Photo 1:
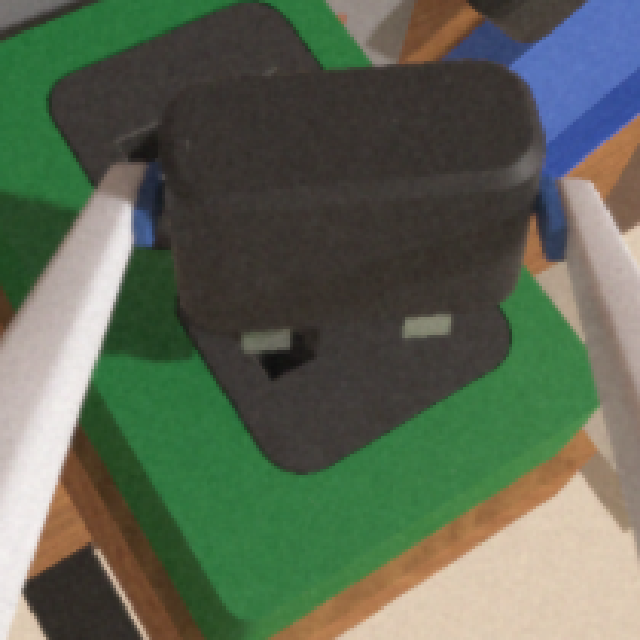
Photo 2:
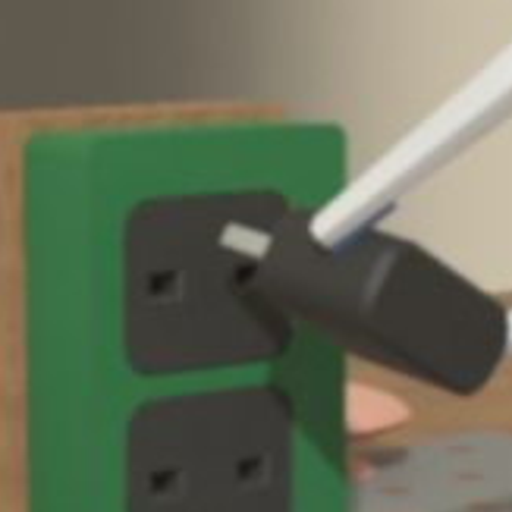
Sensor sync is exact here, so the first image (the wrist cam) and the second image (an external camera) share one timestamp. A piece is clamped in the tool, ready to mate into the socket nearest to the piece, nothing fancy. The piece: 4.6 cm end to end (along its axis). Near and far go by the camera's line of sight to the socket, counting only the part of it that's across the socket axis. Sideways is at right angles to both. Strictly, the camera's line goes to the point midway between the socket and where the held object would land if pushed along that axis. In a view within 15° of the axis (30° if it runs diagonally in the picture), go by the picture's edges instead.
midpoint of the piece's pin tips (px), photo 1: (344, 332)
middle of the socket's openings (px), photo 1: (345, 318)
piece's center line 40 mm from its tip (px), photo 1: (350, 156)
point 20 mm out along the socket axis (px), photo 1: (372, 257)
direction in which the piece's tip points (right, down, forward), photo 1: [0.00, 0.63, 0.78]
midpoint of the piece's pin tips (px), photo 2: (265, 260)
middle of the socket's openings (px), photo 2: (209, 281)
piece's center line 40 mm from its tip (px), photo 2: (417, 313)
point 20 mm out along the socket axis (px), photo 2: (276, 290)
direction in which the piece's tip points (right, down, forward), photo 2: [-0.63, -0.26, 0.73]
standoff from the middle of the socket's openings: 10 mm
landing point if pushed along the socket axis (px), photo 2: (231, 256)
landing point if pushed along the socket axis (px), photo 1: (331, 362)
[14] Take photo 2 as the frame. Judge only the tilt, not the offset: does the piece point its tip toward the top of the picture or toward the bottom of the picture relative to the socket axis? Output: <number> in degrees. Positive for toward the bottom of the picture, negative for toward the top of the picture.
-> -9
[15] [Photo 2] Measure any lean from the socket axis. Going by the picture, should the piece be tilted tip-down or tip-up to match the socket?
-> tip-down
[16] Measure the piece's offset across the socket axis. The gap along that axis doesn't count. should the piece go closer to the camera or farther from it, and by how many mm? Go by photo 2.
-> closer to the camera, 5 mm
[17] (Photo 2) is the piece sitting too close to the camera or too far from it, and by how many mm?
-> too far from the camera, 5 mm
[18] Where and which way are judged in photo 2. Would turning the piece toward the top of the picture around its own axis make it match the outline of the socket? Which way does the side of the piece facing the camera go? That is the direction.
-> no
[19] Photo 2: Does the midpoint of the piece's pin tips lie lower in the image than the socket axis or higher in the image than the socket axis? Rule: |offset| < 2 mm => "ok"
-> higher
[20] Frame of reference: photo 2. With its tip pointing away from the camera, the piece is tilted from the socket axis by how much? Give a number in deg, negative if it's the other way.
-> -6
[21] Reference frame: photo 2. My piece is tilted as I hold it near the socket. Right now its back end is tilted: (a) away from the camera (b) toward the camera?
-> a
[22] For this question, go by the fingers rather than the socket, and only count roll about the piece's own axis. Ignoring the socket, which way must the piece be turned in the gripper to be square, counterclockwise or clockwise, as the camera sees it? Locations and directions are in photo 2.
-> It must be turned clockwise in the gripper.
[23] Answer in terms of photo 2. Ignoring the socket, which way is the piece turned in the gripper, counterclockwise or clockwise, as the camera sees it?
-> It's turned counterclockwise in the gripper.
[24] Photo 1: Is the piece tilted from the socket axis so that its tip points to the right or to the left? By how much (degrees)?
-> right, 11°
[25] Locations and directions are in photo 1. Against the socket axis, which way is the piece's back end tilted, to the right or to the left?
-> left
